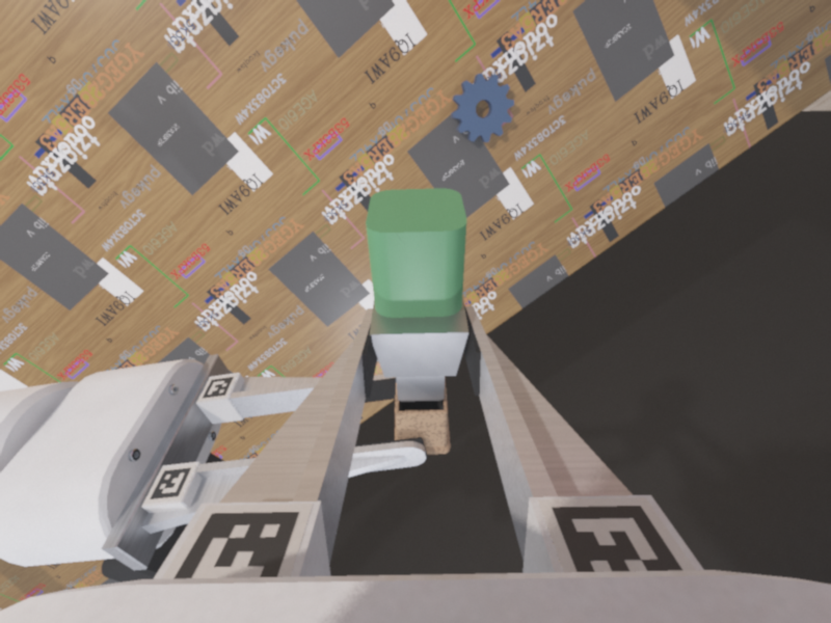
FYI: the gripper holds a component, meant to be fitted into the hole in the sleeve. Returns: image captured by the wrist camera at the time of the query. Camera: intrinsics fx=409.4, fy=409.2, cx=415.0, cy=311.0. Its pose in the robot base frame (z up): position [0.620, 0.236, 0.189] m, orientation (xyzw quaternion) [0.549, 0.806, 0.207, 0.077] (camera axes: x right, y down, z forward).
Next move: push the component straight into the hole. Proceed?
Yes. It's lined up and straight, so guide it straight in.

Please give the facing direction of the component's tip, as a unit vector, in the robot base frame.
[0.88, 0.42, -0.22]

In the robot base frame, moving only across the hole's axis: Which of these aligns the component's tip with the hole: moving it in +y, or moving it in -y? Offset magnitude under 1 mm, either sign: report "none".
none

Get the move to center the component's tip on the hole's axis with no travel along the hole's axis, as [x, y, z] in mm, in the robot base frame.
[0.0, 0.0, 0.0]

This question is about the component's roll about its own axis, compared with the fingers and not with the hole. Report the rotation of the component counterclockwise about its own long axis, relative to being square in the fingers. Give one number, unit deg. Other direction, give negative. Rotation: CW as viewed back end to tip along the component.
0
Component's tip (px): (420,377)
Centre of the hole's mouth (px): (420,384)
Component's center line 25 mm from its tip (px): (419,329)
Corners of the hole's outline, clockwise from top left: (400,361), (440,360), (444,410), (398,411)
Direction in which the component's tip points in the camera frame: [0.03, 0.79, 0.62]
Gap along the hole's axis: 3.8 mm
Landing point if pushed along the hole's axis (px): (420,384)
